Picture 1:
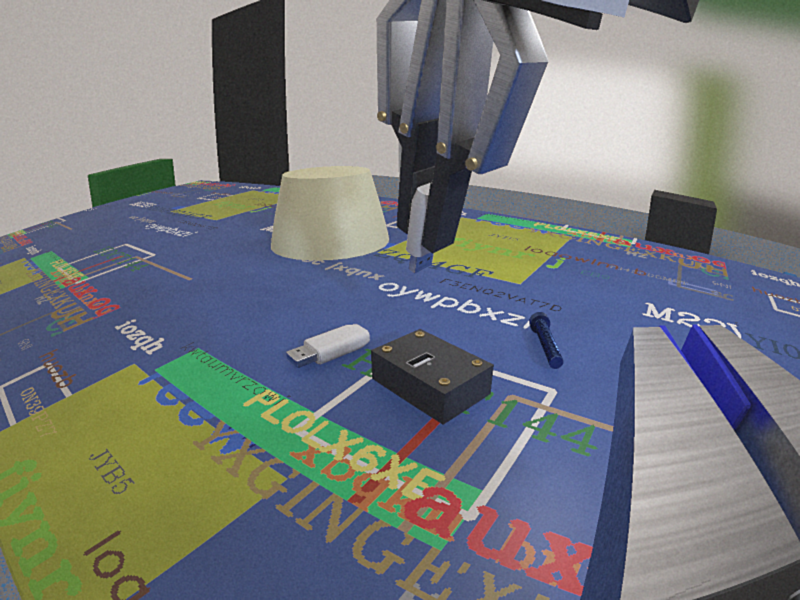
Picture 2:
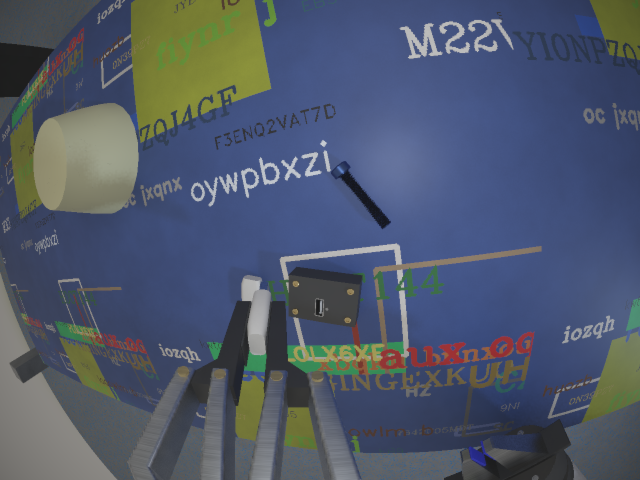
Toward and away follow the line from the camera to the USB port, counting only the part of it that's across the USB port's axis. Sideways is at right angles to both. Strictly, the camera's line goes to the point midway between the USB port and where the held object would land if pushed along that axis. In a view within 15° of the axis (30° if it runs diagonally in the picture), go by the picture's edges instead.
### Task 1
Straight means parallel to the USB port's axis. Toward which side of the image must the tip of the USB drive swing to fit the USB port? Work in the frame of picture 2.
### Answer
Right

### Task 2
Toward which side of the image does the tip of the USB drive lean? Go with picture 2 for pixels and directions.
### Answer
Left

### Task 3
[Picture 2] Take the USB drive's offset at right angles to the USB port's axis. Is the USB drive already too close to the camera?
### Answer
Yes

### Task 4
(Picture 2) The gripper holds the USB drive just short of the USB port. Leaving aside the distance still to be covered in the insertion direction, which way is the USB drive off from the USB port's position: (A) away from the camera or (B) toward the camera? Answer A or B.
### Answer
B

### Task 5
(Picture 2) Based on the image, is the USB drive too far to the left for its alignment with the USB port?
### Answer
Yes
